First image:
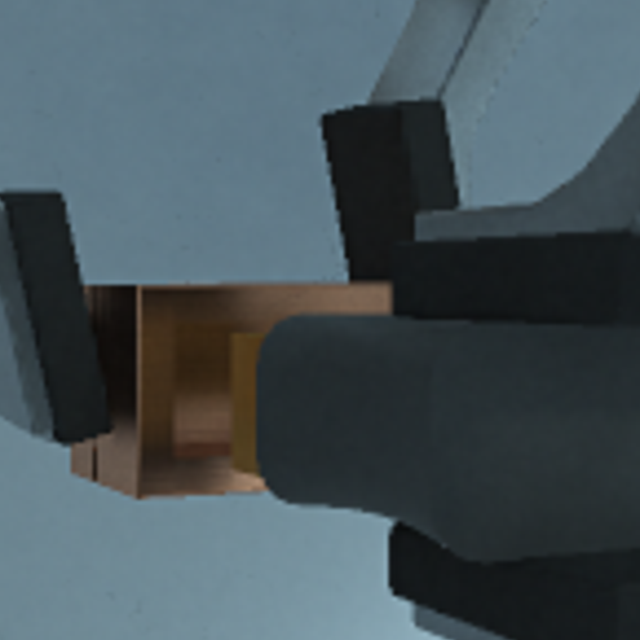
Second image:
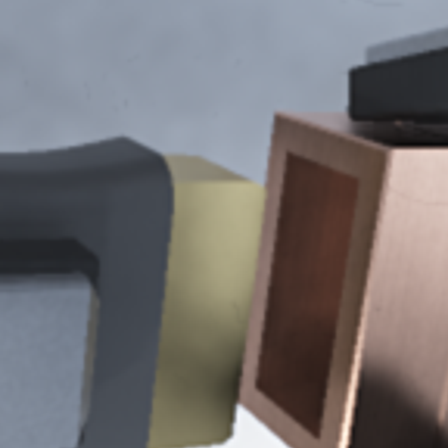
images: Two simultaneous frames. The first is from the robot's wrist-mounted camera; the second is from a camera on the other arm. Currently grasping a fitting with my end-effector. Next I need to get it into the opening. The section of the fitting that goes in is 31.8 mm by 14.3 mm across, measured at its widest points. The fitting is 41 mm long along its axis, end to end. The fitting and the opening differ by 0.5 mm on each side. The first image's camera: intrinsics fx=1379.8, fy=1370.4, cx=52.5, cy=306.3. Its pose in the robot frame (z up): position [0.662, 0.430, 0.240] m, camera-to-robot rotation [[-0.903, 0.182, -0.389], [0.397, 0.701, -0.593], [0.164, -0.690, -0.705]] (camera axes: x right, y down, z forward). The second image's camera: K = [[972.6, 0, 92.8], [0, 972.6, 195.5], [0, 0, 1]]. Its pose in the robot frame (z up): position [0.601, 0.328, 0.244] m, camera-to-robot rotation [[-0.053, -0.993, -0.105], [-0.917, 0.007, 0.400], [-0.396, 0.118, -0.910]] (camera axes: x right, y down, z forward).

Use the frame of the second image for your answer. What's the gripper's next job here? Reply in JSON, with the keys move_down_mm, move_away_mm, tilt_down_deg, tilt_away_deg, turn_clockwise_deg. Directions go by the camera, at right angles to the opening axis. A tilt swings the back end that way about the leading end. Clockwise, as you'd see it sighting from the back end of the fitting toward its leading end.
{"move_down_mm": 0.1, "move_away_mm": -0.1, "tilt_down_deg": 0, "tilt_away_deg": 0, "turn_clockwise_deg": 0}
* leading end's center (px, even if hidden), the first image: x=357, y=395
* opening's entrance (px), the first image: x=304, y=387
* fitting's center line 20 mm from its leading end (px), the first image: x=469, y=412
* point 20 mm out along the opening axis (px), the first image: x=401, y=400
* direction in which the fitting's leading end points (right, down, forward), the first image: [-0.32, -0.02, 0.95]
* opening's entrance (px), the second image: x=302, y=292
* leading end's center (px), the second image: x=221, y=296
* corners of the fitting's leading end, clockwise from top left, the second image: x=209, y=161, x=266, y=188, x=233, y=436, x=182, y=387
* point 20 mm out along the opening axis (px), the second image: x=158, y=300
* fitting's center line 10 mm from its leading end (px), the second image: x=146, y=300
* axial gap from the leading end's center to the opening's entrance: 11.5 mm
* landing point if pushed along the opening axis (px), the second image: x=302, y=292
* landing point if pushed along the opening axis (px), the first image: x=304, y=388
